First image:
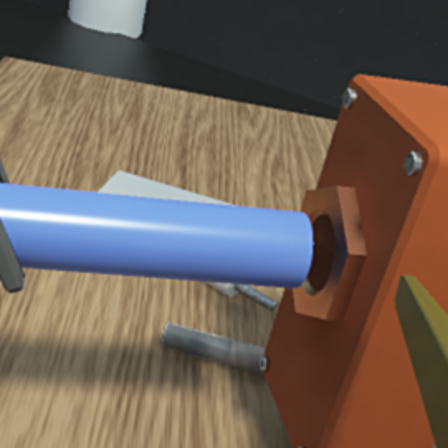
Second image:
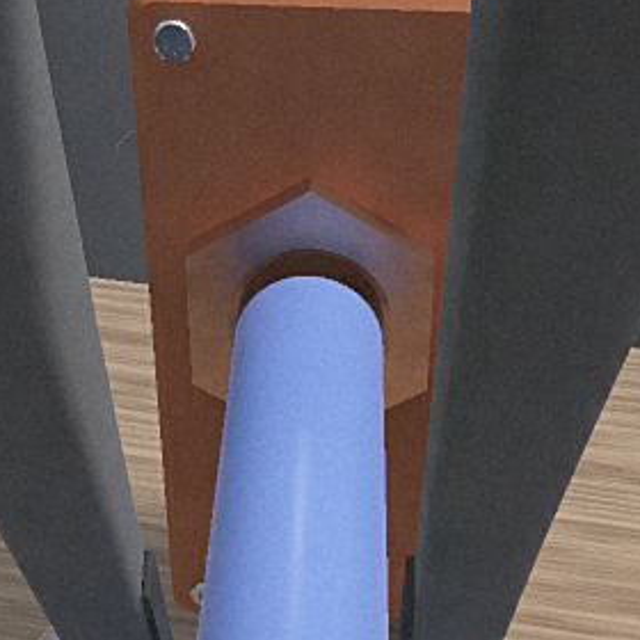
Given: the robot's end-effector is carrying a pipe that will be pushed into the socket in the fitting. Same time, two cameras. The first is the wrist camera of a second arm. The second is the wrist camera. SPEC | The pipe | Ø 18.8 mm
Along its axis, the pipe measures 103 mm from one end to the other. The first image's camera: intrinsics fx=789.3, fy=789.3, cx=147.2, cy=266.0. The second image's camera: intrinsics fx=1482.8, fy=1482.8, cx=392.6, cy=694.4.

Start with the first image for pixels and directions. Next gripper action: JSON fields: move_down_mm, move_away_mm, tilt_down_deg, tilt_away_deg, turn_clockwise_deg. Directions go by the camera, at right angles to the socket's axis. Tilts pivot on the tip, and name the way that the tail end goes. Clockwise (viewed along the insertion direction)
{"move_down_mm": 0.0, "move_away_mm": 0.0, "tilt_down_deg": 0, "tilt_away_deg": 0, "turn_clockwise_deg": 0}
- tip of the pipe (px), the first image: [296, 250]
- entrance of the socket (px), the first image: [315, 252]
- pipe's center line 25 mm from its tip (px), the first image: [198, 241]
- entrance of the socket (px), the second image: [310, 326]
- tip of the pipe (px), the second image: [308, 344]
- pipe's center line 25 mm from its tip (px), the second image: [303, 452]
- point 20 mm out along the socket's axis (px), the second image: [305, 407]
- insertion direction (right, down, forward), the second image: [-0.02, -0.67, 0.74]
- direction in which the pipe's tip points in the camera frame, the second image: [-0.02, -0.67, 0.74]
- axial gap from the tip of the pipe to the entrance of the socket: 4.8 mm
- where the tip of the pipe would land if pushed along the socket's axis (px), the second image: [309, 325]
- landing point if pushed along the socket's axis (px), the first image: [315, 251]
